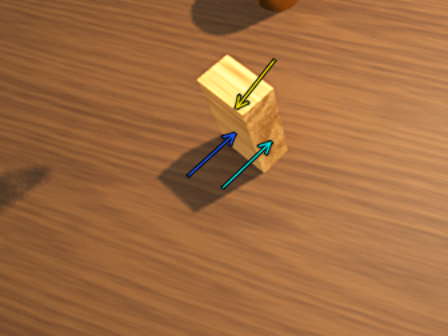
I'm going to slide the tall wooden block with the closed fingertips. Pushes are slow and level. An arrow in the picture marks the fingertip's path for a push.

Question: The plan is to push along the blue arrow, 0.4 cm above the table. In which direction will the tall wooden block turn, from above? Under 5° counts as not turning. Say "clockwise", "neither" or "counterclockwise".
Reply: clockwise
